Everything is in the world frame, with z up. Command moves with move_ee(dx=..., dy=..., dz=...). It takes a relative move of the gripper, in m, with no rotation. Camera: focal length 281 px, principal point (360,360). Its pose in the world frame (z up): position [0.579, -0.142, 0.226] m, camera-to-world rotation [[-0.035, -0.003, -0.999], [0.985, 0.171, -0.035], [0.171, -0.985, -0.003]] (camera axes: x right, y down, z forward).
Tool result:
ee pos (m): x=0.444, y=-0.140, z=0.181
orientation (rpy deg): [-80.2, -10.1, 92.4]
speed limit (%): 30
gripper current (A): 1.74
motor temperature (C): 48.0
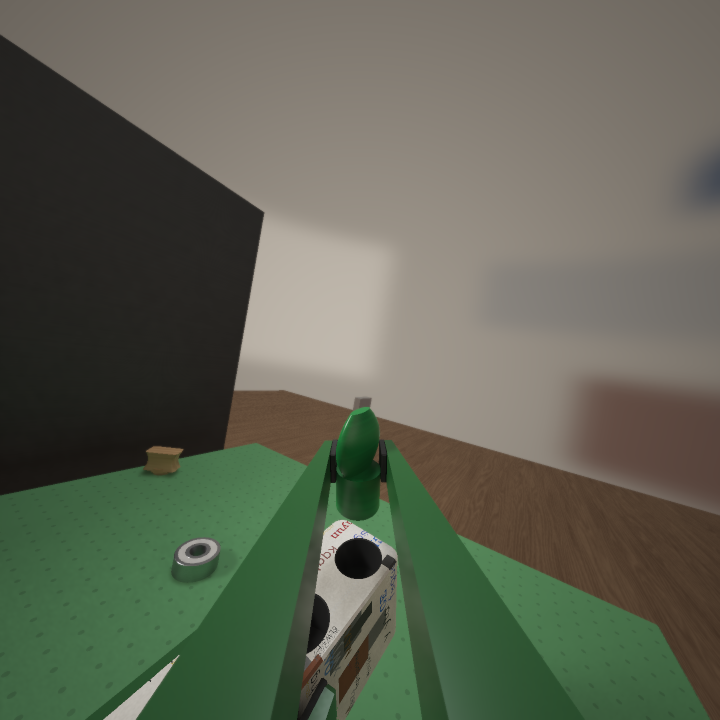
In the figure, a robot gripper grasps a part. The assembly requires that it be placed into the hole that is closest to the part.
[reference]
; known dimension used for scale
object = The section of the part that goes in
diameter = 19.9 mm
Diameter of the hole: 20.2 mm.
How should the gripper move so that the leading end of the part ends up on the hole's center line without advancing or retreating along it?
move_ee(dx=0.008, dy=0.001, dz=-0.001)
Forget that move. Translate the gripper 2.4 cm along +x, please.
move_ee(dx=0.024, dy=0.000, dz=0.000)
